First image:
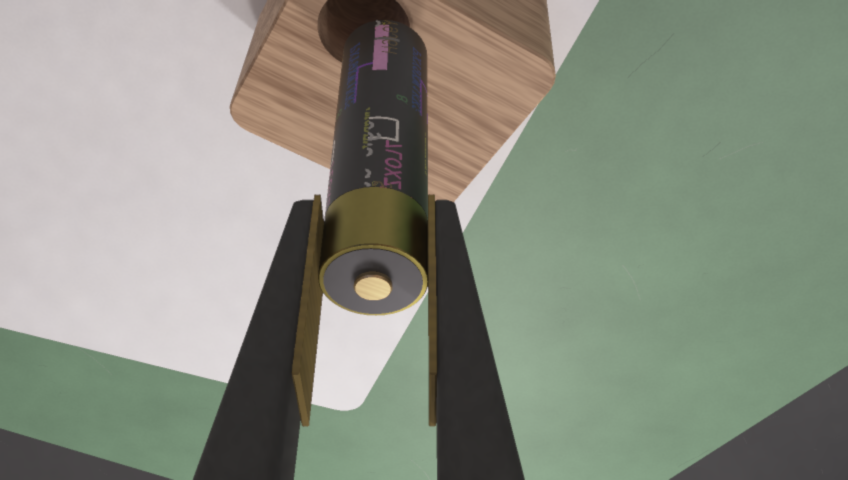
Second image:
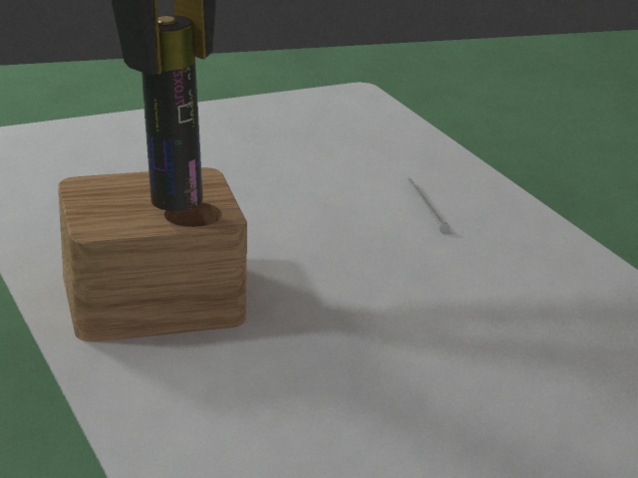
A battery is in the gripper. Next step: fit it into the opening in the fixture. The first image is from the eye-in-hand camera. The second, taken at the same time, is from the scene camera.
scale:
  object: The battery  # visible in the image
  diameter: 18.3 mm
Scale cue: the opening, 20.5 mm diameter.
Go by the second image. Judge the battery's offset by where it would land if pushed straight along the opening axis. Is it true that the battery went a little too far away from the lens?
No

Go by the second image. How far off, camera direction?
1.3 mm too close to the camera.
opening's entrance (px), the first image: (363, 29)
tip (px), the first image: (385, 55)
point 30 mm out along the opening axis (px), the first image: (350, 111)
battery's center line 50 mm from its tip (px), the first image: (376, 218)
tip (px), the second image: (177, 200)
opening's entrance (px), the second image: (193, 214)
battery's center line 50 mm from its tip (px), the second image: (168, 65)
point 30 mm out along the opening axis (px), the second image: (192, 135)
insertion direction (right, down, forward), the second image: [-0.04, 0.89, 0.45]
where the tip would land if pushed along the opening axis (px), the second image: (177, 215)
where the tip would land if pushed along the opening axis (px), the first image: (387, 40)

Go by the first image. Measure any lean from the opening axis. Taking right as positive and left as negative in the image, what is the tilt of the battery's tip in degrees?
-2.5°
